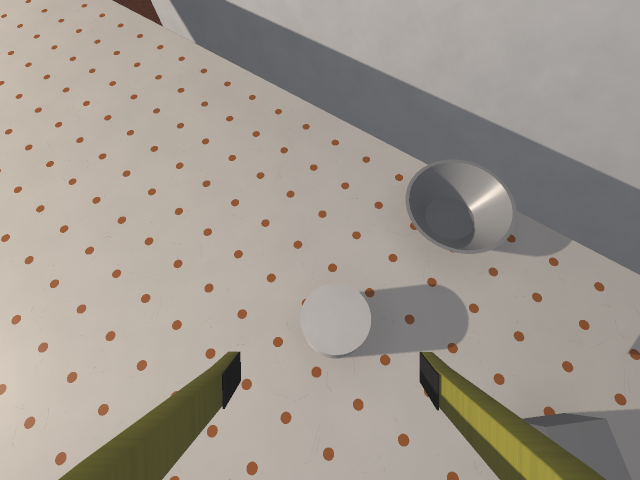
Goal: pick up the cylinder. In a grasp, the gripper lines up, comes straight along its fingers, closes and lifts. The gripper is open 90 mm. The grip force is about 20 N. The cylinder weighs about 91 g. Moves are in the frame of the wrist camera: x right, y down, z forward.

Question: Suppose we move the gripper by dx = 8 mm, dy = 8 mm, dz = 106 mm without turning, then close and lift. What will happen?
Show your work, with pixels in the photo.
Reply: Open fingertips: [282, 326] and [390, 326]
Their height above the table: 26 mm
Way in: clear.
The fingers overlap it by 19 mm from their tips.
Width at the pads: 56 mm
Once gripped, the pads press on it head-on.
Weight: about 91 g
Center of mass: [335, 321]
The pads can hold that.
Answer: It's held firmly, and lifts cleanly.

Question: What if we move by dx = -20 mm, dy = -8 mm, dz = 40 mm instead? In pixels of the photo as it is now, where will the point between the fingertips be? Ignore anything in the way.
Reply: [296, 328]

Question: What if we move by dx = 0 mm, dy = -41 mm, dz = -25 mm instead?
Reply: [331, 294]

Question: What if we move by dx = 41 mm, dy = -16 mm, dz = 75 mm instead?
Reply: [382, 304]

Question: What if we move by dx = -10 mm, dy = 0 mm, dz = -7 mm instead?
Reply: [308, 371]
